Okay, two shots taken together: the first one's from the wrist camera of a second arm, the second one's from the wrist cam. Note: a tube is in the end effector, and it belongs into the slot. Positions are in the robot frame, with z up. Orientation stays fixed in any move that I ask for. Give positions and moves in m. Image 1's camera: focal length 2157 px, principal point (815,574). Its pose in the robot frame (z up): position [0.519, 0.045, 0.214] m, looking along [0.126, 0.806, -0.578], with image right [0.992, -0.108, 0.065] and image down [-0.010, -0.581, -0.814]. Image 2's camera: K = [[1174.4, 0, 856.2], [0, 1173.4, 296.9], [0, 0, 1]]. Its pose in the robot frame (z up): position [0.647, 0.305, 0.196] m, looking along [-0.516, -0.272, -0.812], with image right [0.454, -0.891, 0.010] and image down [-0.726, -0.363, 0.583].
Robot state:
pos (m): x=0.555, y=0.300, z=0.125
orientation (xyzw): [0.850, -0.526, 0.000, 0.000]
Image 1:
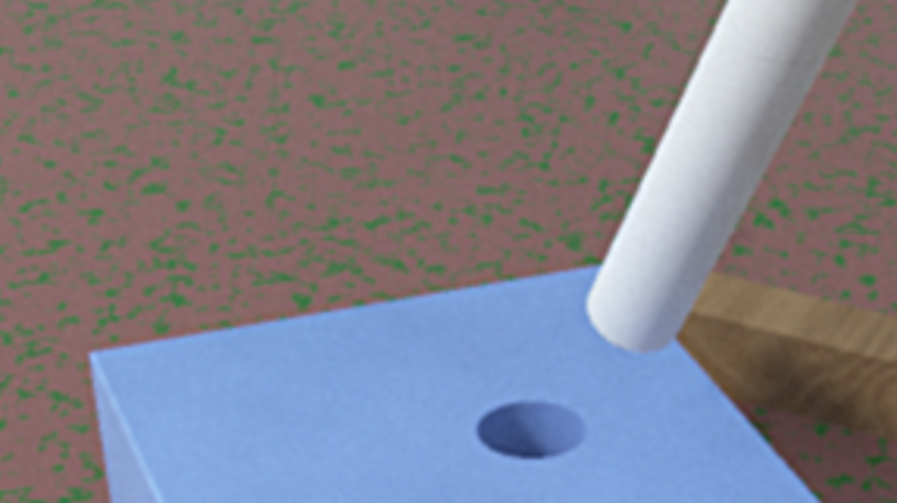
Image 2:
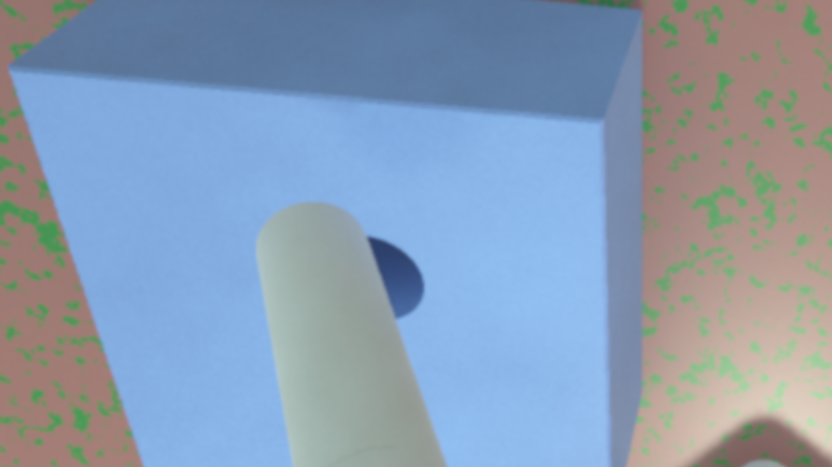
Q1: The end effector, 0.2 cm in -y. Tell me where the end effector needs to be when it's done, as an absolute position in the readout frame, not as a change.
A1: x=0.555, y=0.298, z=0.125

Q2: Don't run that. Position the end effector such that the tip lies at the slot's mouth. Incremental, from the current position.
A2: x=-0.015, y=-0.007, z=-0.015
